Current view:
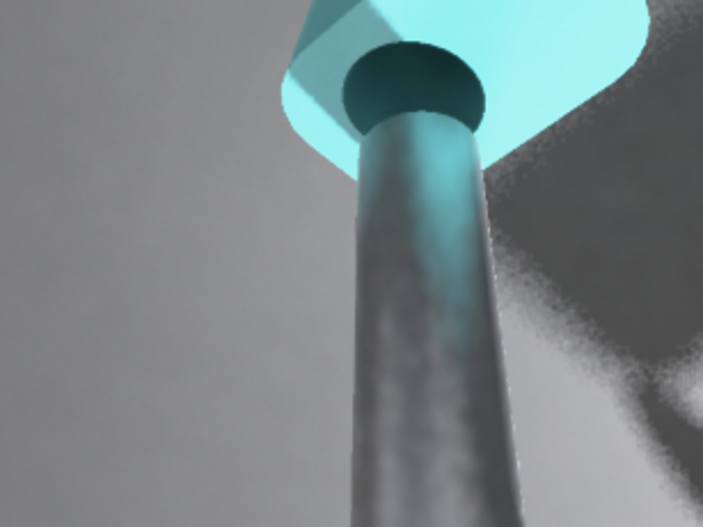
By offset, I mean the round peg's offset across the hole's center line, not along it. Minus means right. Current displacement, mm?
-1.7 mm

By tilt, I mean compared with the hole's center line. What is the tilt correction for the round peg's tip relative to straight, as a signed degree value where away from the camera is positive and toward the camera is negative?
+3°

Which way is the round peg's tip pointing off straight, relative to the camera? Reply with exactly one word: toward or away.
toward

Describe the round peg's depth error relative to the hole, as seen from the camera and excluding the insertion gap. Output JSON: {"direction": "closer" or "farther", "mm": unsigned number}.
{"direction": "farther", "mm": 5.7}

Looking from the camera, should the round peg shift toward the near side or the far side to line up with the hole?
Near side

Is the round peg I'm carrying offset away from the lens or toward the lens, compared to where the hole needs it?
It's offset away from the lens.

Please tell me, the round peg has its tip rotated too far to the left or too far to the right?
Too far to the left.
